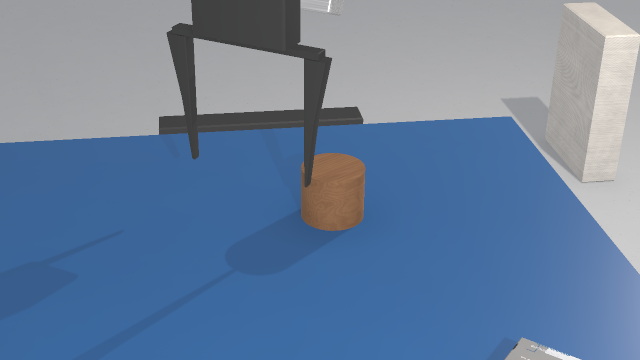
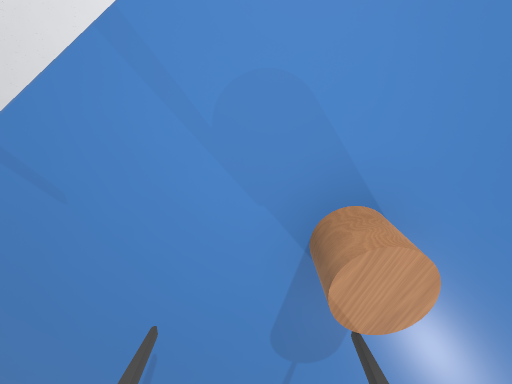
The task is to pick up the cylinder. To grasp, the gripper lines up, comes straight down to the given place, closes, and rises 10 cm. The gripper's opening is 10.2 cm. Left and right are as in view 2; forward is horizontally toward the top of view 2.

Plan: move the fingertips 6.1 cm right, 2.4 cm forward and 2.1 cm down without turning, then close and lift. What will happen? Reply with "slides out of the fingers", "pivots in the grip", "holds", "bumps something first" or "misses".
holds

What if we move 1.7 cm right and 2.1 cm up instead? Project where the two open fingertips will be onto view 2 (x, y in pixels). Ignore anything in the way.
(178, 371) and (407, 373)

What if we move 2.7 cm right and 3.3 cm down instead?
(217, 285) and (374, 287)
